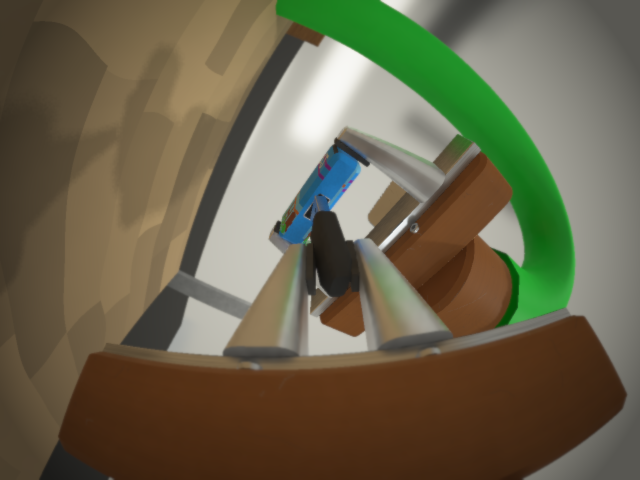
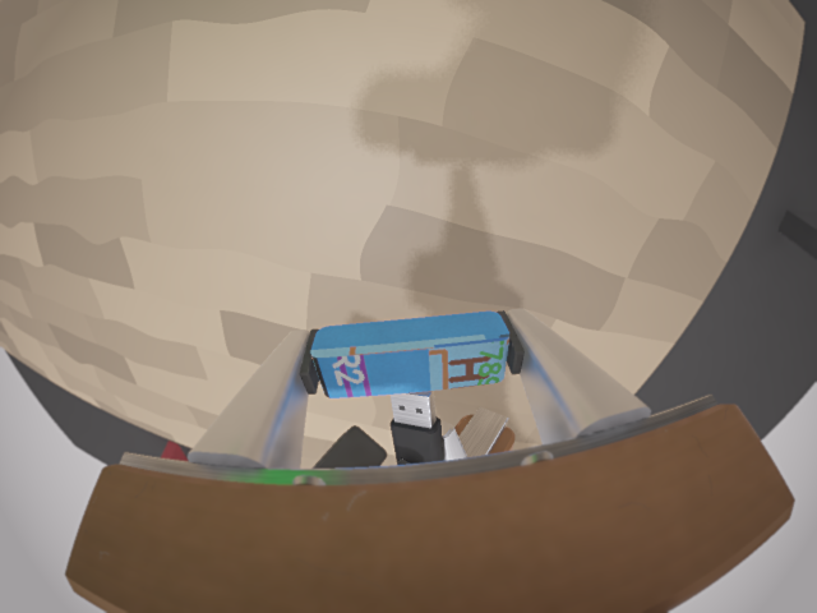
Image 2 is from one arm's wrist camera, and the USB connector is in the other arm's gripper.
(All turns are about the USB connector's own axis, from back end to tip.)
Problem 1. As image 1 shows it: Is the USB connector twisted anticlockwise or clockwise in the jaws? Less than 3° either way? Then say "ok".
clockwise
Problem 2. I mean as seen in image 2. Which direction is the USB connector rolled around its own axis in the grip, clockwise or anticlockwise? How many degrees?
15° anticlockwise
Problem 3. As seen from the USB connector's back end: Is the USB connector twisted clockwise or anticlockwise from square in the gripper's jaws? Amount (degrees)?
15° clockwise
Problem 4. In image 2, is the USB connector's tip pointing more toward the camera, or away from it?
toward
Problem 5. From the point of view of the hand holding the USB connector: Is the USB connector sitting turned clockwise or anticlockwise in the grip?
clockwise
